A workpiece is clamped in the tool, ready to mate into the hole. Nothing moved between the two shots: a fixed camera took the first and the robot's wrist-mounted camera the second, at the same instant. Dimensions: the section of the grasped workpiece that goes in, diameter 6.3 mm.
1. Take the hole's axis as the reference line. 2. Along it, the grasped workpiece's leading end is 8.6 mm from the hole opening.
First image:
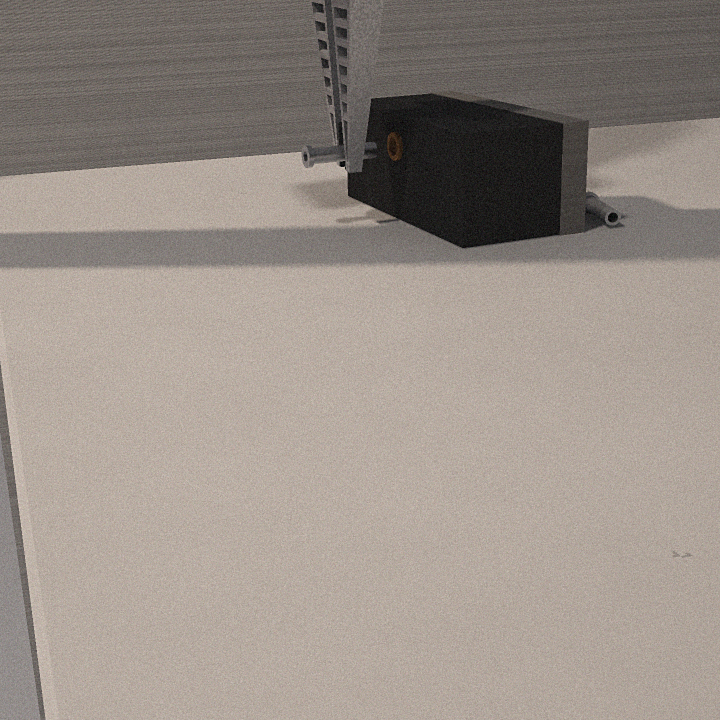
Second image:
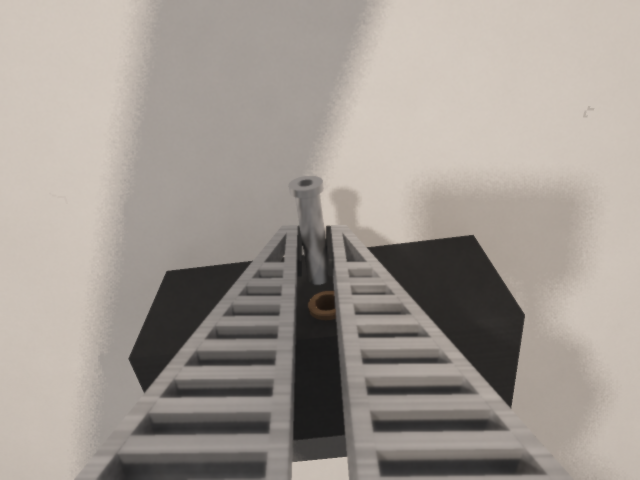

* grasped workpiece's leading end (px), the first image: (374, 149)
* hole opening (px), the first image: (392, 146)
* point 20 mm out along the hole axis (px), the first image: (346, 151)
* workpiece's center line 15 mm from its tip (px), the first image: (338, 153)
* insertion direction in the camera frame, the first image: [0.91, -0.16, 0.37]
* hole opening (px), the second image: (327, 302)
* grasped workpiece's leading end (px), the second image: (319, 277)
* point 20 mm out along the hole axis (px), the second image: (319, 243)
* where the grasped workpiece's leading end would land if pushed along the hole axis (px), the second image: (322, 301)
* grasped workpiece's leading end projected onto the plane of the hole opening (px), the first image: (394, 147)

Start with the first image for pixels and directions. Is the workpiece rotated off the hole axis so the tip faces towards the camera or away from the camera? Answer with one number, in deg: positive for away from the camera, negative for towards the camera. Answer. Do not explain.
0

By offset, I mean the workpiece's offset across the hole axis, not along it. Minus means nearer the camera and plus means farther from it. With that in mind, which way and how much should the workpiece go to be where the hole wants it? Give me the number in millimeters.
+1 mm

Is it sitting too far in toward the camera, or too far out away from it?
Too far in toward the camera
